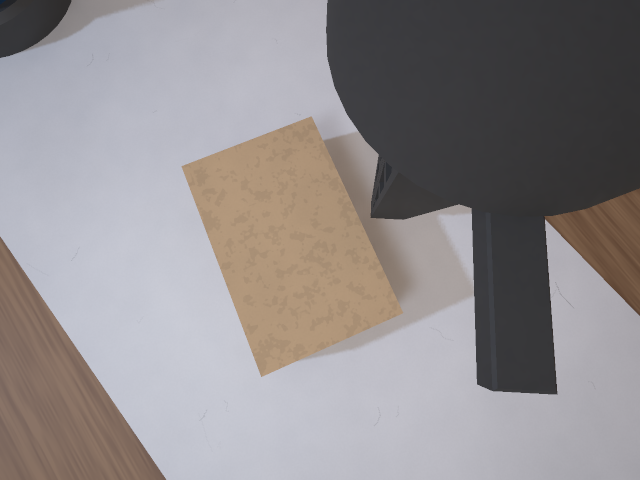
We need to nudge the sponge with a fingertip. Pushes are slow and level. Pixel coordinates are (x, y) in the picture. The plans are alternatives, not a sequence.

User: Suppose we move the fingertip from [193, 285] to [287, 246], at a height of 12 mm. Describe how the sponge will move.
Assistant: It slides along with almost no turn.

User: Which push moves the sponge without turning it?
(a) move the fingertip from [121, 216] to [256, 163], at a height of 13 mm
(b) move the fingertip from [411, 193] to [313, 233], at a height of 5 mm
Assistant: (b)

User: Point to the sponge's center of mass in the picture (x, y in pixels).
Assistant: [290, 243]

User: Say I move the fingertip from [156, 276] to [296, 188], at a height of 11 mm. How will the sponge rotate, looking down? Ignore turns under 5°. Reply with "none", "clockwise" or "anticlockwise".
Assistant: clockwise

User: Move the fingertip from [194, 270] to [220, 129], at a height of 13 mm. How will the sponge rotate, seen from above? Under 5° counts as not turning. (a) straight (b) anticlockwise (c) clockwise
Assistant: c

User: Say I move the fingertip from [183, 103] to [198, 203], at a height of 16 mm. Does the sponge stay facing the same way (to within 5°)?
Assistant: No

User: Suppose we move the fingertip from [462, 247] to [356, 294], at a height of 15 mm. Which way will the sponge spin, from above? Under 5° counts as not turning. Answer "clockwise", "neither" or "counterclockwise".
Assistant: clockwise

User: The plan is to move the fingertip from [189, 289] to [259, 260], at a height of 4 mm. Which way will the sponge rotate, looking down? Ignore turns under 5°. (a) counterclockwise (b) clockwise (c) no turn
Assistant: c

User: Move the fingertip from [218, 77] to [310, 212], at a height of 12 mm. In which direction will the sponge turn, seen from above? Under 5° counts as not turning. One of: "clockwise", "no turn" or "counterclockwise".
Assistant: clockwise

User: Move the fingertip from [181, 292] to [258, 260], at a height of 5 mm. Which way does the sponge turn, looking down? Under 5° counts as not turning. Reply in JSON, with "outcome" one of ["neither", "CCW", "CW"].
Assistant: {"outcome": "neither"}
